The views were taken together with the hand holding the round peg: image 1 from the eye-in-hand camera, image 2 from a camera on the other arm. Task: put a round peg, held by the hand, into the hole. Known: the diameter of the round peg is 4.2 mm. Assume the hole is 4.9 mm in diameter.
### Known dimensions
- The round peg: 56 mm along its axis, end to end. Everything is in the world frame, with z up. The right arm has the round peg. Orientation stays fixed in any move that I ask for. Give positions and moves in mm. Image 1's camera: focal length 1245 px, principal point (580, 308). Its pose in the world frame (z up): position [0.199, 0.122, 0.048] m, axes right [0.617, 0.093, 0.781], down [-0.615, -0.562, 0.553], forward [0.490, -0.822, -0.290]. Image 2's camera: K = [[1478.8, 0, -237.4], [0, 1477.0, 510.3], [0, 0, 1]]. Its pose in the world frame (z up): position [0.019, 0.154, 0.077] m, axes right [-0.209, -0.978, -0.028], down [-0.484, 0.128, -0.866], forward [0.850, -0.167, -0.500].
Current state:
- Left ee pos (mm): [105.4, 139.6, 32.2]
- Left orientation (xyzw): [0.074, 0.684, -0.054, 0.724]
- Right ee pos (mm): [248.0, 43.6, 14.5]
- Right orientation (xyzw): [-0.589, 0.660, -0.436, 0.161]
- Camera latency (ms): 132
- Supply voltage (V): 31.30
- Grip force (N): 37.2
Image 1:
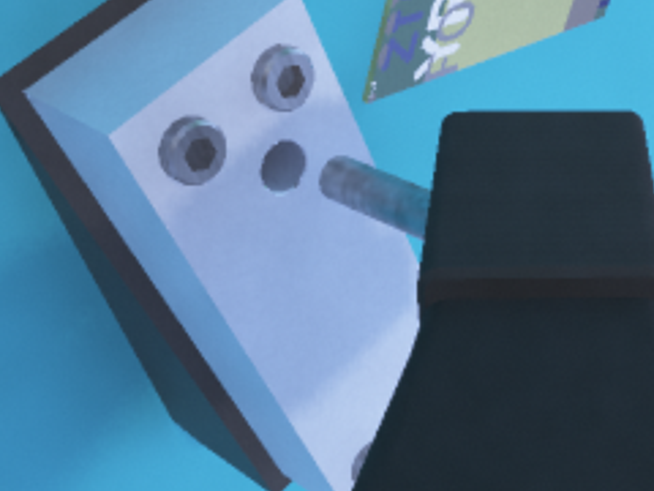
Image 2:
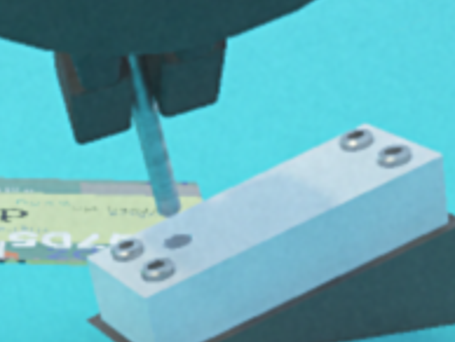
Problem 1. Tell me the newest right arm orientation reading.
[-0.589, 0.660, -0.436, 0.161]
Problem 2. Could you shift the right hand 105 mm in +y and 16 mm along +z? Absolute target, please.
[248.0, 148.6, 30.5]
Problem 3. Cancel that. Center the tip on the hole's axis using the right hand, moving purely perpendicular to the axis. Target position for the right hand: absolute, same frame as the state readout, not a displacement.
[246.2, 44.0, 14.3]
